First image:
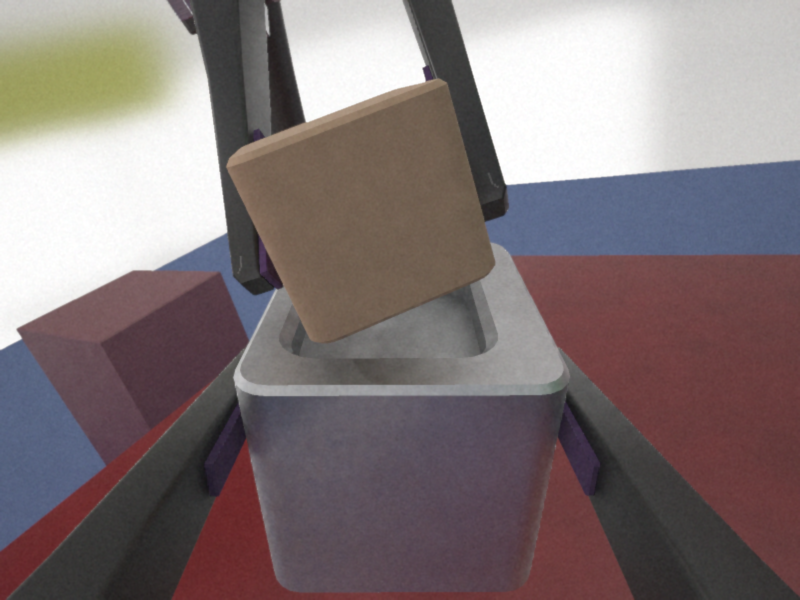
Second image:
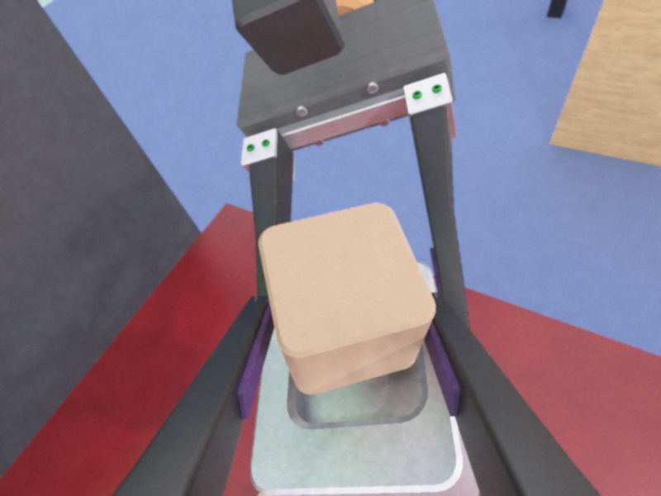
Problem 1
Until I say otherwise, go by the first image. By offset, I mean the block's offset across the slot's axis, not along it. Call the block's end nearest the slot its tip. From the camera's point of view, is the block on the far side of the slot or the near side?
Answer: The near side
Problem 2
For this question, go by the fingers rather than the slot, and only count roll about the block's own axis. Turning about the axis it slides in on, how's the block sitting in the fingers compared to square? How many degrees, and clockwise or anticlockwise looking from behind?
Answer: 15 degrees anticlockwise
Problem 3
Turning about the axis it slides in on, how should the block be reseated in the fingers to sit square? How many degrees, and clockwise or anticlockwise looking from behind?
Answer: 15 degrees clockwise
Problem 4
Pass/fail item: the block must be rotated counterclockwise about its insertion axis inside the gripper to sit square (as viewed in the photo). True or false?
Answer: False
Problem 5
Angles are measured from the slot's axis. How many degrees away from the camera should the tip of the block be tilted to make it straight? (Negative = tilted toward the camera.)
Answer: 3°
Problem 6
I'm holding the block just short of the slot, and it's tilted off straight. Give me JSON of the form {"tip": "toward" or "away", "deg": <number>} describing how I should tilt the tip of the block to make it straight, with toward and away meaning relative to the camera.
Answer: {"tip": "away", "deg": 3}
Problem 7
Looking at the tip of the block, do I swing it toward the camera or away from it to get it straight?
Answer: Away
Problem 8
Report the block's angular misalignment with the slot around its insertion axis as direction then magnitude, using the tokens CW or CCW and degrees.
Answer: CCW 15
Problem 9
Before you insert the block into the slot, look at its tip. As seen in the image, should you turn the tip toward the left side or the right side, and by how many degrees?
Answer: The left side, 18 degrees
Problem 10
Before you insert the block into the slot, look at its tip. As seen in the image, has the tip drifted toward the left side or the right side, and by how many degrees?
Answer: The right side, 18 degrees
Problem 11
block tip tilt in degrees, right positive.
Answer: 18
